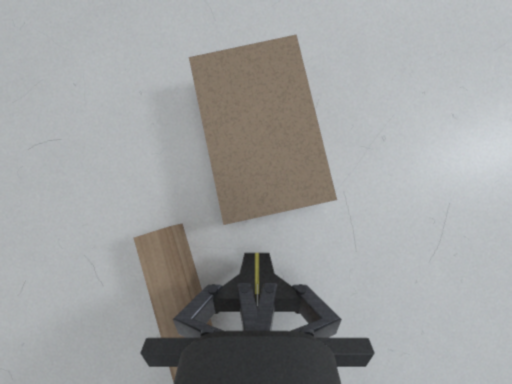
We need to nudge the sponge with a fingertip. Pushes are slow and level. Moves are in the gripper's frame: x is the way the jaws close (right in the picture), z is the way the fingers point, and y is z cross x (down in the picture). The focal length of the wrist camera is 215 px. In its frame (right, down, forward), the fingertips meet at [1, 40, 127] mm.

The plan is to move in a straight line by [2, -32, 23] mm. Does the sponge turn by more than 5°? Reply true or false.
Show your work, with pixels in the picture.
The push goes from [257, 258] to [259, 191].
In the picture, it goes mostly up.
The center of mass is at [260, 134].
The push's line passes through the center of mass.
Pushing up, through the center of mass, slides it with almost no turn.
Answer: false

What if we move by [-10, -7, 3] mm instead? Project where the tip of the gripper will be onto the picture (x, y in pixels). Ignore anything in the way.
[239, 247]
